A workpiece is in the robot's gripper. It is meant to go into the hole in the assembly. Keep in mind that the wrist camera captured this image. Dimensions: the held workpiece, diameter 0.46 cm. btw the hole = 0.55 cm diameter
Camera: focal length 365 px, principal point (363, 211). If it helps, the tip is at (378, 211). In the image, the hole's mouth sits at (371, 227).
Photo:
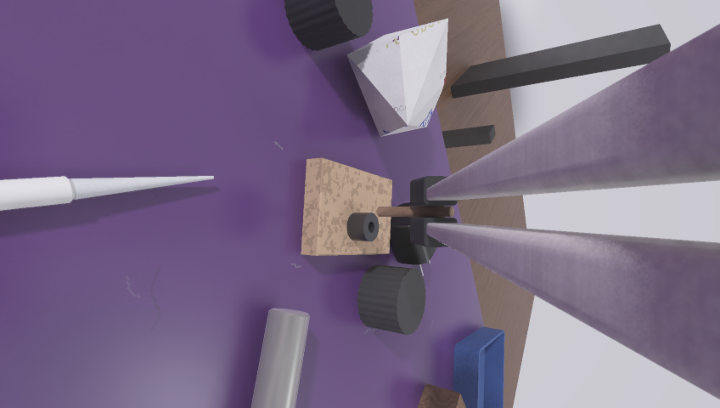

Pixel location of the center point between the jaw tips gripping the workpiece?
(425, 211)
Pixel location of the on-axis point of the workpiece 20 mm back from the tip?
(419, 211)
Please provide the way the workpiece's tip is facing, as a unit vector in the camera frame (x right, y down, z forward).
[-0.83, 0.00, 0.55]
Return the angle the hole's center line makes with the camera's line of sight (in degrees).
58
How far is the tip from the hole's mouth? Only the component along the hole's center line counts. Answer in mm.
8.3 mm
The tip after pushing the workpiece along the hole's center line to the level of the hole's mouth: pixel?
(363, 211)
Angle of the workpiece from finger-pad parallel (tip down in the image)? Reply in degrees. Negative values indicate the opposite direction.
0
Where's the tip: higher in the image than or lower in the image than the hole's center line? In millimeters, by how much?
7.3 mm higher
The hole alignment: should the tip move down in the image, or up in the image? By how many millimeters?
7.3 mm down
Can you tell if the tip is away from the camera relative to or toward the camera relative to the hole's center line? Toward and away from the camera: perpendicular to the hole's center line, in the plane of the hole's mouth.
toward
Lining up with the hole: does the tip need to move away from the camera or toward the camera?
away
